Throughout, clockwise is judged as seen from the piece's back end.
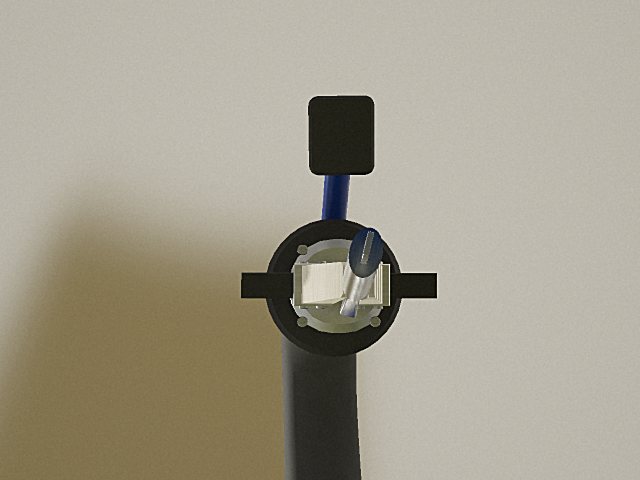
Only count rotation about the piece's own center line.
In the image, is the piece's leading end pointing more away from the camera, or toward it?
Toward

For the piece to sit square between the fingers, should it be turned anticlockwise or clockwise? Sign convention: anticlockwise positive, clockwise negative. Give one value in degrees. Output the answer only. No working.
-14
